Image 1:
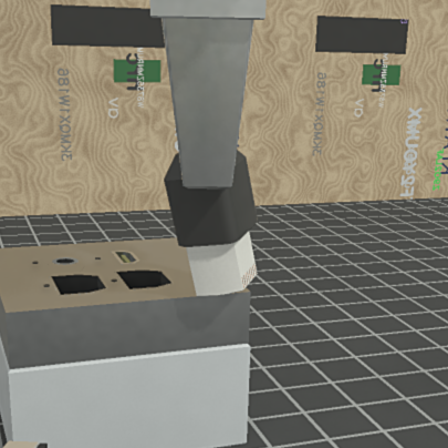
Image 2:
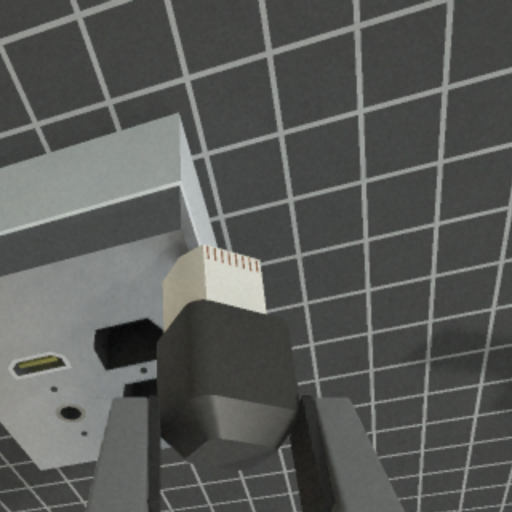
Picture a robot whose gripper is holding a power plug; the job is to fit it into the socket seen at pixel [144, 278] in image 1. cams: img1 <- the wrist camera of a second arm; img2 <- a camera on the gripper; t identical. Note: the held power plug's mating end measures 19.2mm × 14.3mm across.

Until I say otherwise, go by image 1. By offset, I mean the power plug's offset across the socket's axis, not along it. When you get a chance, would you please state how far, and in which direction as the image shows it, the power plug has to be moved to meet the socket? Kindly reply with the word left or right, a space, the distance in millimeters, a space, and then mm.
left 27.2 mm
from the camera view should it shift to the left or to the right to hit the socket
to the left
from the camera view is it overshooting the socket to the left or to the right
to the right
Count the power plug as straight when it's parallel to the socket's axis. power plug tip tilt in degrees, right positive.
13
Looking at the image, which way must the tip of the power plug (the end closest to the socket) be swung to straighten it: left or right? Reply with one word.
left
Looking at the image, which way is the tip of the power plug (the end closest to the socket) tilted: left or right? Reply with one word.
right
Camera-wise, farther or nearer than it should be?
Nearer
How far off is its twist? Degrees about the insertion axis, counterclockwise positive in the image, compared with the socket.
-40
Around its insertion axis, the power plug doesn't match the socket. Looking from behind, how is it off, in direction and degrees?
Clockwise by 40°
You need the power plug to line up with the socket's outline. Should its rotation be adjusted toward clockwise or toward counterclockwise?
It should be adjusted toward counterclockwise.
